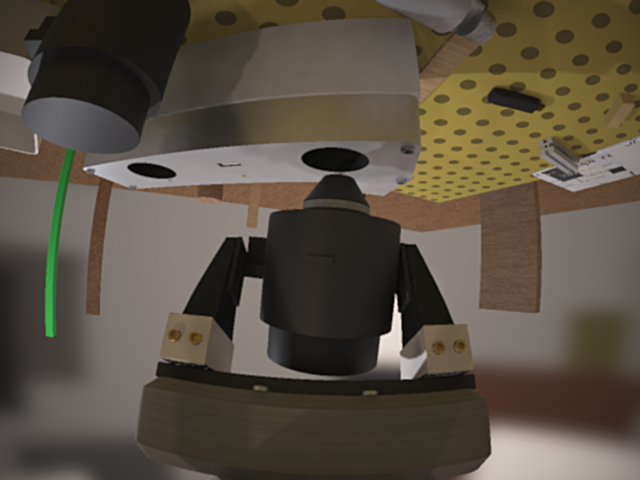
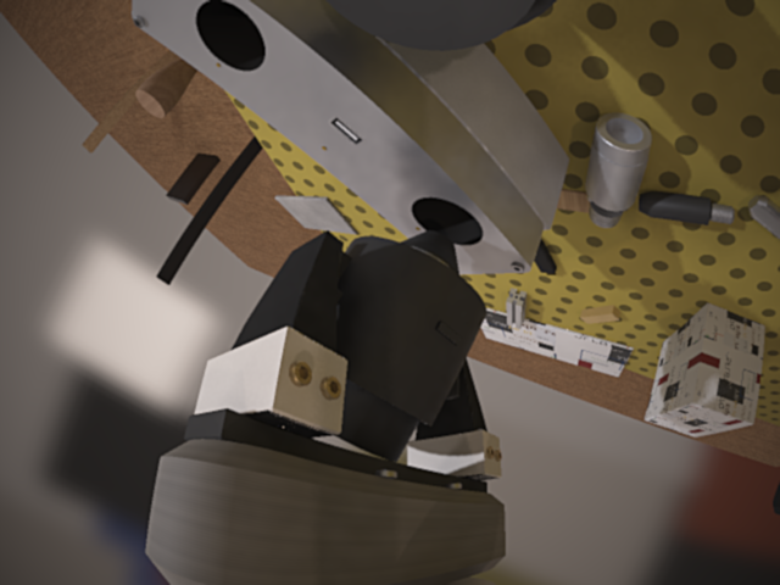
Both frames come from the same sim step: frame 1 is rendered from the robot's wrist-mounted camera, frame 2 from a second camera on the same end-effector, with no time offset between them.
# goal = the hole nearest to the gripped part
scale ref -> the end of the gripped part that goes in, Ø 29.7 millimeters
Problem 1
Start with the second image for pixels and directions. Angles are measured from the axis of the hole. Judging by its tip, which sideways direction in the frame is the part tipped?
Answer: Right

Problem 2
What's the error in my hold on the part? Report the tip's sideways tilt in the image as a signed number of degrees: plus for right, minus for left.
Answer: 3°

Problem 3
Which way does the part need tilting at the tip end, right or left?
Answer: Left

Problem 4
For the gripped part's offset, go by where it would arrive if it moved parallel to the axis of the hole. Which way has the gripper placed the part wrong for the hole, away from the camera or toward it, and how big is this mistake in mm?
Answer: Away from the camera, 2.6 mm.

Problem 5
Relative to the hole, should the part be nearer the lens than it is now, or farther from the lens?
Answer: Nearer

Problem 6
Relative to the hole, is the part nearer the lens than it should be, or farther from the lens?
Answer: Farther
